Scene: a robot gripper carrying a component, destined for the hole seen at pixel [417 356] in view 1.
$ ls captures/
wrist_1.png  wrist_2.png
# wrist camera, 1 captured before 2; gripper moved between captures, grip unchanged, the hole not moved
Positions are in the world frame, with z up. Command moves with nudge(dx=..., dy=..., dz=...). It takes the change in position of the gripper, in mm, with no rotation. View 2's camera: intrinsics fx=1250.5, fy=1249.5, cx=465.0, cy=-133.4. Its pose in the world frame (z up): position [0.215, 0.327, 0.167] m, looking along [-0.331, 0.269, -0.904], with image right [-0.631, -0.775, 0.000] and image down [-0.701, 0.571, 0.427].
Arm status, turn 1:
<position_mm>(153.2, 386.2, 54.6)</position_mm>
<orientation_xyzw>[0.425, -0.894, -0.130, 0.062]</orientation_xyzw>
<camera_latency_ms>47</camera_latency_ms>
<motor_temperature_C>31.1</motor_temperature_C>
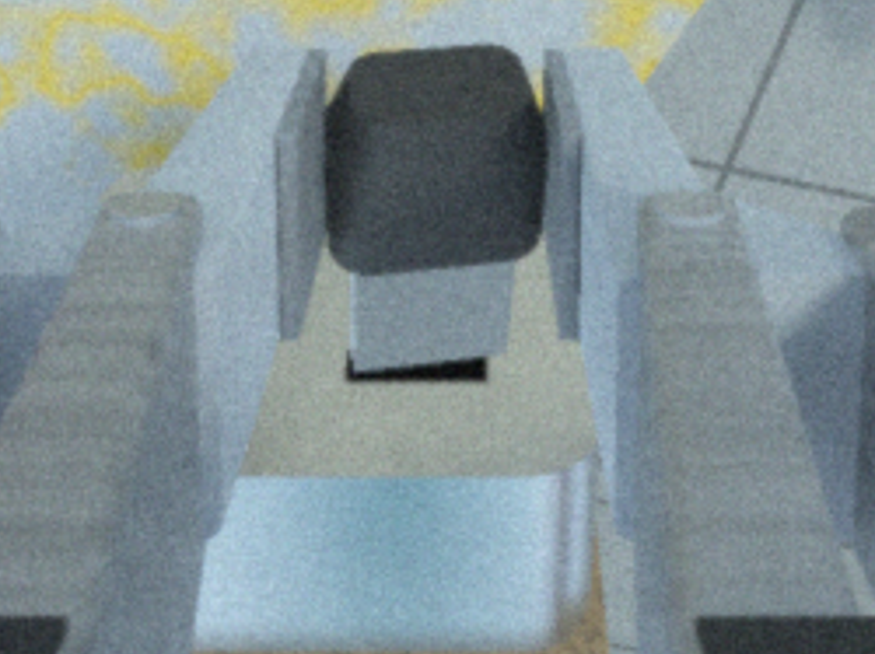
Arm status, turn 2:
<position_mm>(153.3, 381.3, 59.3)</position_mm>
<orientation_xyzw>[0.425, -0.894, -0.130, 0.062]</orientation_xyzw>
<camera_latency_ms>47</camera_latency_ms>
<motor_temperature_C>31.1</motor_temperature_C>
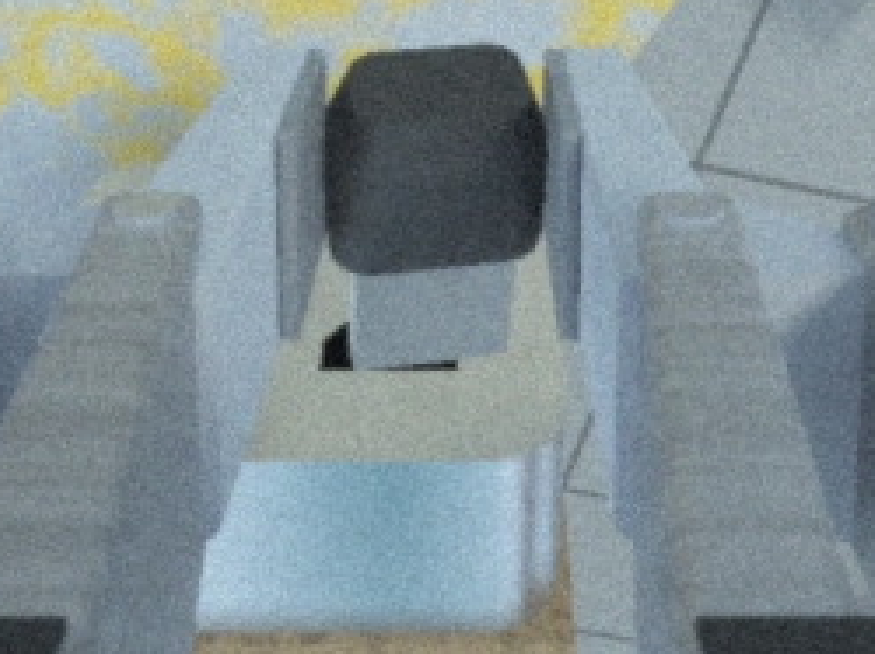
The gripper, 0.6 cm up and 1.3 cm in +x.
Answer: nudge(dx=13.0, dy=0.0, dz=6.0)
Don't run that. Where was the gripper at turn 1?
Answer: (153.2, 386.2, 54.6)
